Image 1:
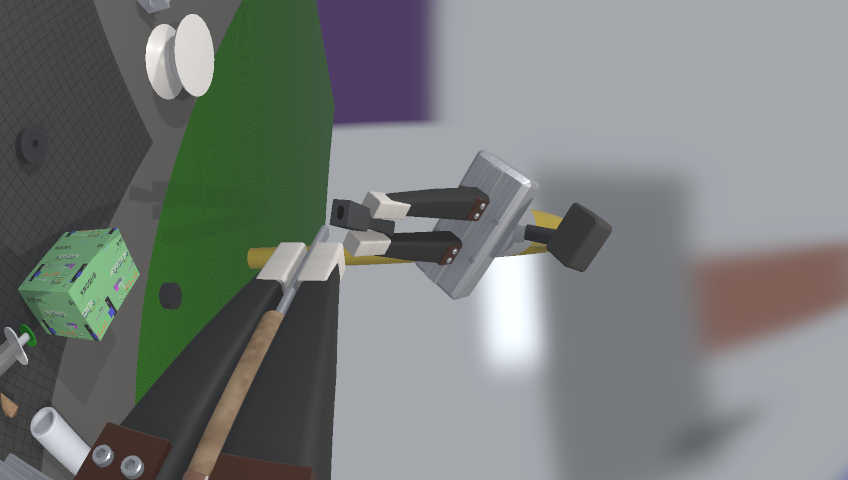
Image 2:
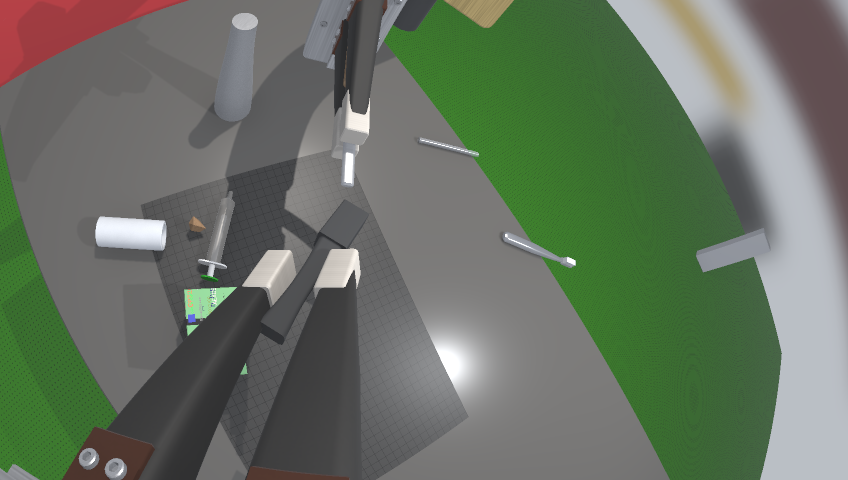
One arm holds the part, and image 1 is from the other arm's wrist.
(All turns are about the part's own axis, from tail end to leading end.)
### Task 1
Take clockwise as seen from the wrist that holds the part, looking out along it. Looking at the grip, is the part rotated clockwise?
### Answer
Yes

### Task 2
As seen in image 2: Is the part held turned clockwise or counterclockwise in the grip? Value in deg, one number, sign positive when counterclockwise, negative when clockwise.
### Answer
-29

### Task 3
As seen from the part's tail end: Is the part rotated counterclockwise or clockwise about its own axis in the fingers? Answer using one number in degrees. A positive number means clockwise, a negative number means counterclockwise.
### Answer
+29

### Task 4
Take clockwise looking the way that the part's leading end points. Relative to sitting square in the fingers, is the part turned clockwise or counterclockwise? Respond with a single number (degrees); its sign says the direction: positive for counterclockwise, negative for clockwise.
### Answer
-29
